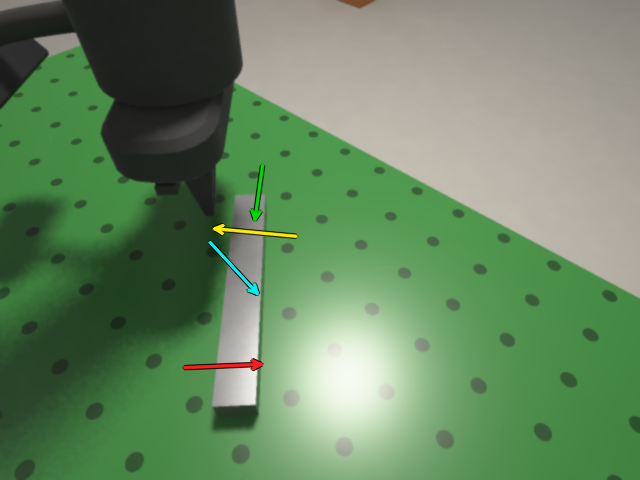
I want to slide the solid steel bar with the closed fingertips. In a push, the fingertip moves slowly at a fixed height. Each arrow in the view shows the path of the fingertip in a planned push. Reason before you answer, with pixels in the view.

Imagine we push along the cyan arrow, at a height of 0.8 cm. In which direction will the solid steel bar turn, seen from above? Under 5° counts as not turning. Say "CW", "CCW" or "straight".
Center of mass: (245, 288)
Path: (210, 242) to (257, 293)
Looking along the push, its line passes 0.3 cm left of the center of mass.
The fingertip meets that side 51° from head-on, so it slides along it, and the force ends up left of the center of mass.
That turns it clockwise.
Answer: CW
